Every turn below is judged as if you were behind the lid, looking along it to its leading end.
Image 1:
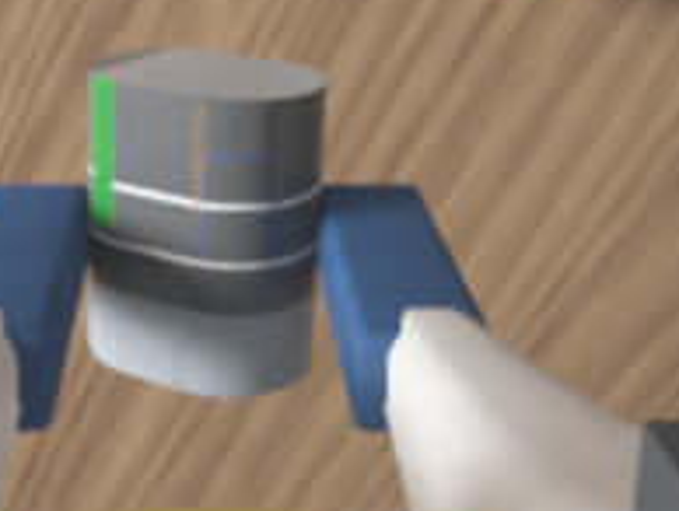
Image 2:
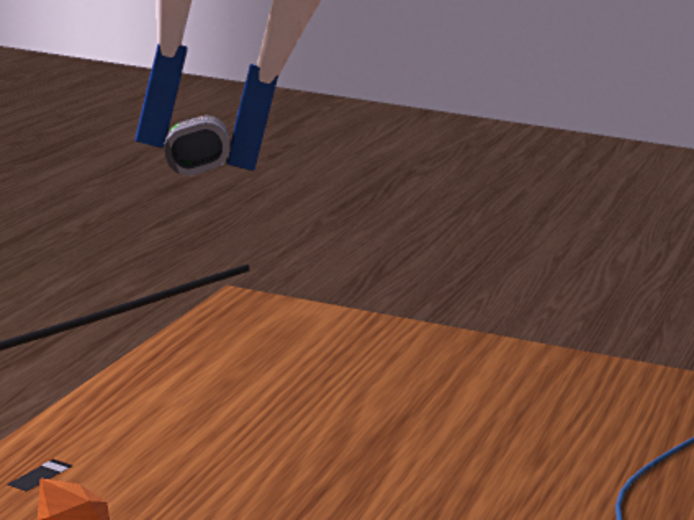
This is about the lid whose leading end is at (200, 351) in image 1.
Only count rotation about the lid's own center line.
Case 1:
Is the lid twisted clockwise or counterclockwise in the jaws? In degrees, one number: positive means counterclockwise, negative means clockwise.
-31

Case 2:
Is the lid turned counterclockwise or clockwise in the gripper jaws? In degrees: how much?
clockwise, 31°
